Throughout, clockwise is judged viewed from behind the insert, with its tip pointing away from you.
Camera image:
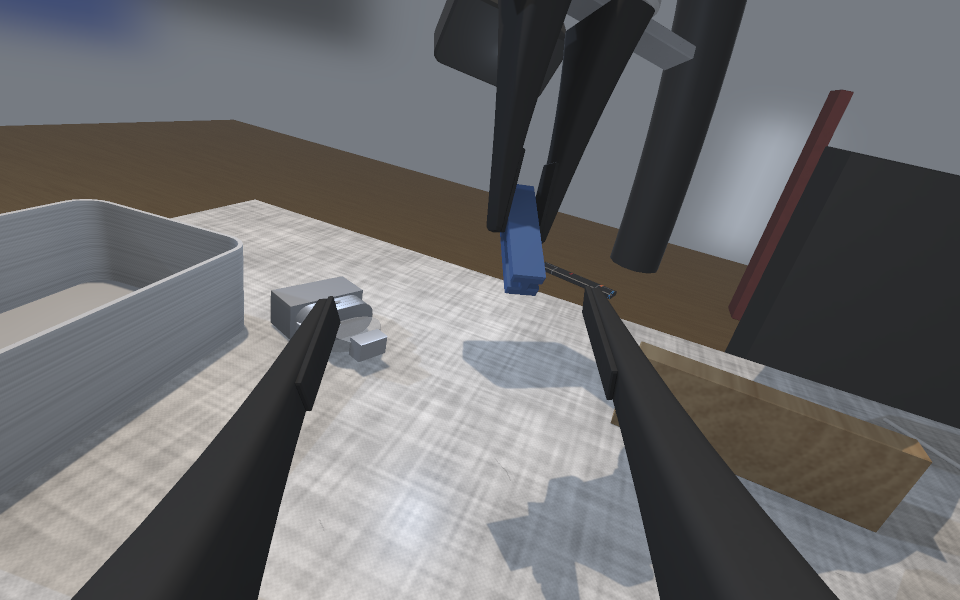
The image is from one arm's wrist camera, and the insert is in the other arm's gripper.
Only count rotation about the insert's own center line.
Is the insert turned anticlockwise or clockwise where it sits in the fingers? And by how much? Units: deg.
16 degrees clockwise
